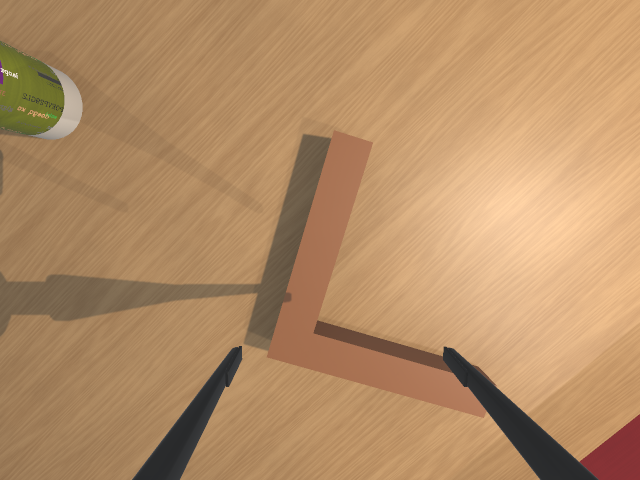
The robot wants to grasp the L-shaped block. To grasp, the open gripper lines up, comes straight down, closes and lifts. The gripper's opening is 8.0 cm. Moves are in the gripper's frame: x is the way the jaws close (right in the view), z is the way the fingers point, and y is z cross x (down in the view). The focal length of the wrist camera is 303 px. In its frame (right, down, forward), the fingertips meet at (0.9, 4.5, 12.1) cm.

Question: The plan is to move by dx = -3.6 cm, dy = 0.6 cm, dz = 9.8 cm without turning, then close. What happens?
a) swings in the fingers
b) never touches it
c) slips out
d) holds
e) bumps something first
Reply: d
